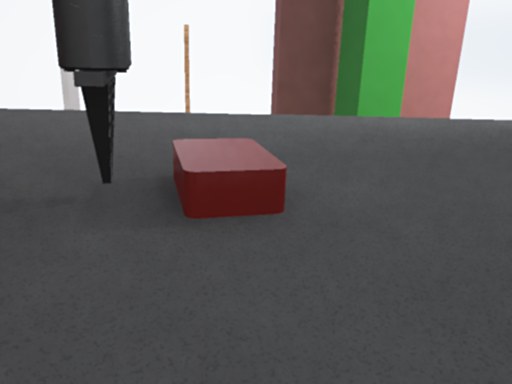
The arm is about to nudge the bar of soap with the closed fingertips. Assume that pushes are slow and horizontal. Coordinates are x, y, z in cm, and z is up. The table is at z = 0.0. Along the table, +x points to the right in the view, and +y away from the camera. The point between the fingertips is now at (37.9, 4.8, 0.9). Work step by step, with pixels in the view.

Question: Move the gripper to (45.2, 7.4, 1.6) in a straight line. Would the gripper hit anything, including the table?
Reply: Path of the gripper's tip: (107, 181) to (244, 162)
Height above the table: 0.9 cm to 1.6 cm
After 3.5 cm, a finger hits the bar of soap at (176, 148).
Answer: Yes
